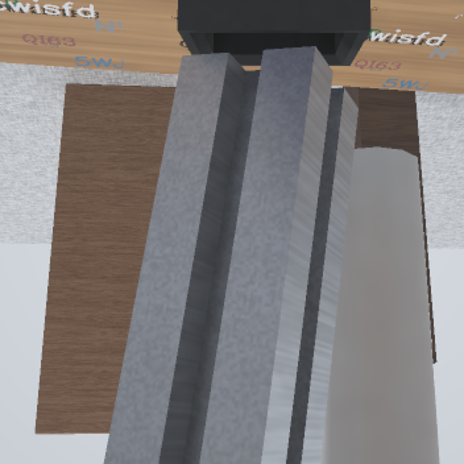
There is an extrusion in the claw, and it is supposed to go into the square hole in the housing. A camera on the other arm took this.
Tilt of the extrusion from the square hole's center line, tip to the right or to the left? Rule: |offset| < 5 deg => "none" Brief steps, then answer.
Tip at (274, 83)
50 mm back along its center line: (221, 443)
If it were straight, that would be at (274, 427)
The difference has a component of 49.5 px to the left
At about 7.4 px/mm, that's 49.5 / 7.4 = 6.7 mm
Its tail end leans asin(6.7 / 50) = 8° that way, so its tip points to the right
So: Right
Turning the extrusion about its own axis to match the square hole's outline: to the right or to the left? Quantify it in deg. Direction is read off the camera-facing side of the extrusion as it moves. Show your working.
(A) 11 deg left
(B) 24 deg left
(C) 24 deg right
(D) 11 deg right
Across its tip, its midline runs from (214, 86) to (338, 79)
Matched to the square hole, that would run from (206, 74) to (341, 92)
So it's rolled about 24° to the left
So: C
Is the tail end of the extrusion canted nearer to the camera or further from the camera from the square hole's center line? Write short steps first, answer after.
If it were straight, the extrusion would be seen about 81° from end-on
It's seen about 66° from end-on
Its tail end leans 81 - 66 = 15° nearer to the camera, so its tip points further from the camera
So: Nearer
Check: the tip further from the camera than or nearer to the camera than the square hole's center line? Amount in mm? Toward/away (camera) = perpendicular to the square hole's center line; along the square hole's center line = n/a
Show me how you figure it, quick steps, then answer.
Tip at (274, 83), square hole at (274, 50)
Gap along the axis ≈ 5.7 mm
Pushed straight in, it lands at (274, 45)
Its miss has a component of 5.3 px nearer to the camera
Scale that way ≈ 1.39 px/mm
Offset = 5.3 / 1.39 = 3.8 mm
So: Nearer, 3.8 mm
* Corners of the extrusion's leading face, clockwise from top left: (182, 55), (315, 46), (358, 108), (241, 112)
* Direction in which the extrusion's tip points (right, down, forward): [0.13, -0.94, 0.30]
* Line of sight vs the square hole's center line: 78 deg
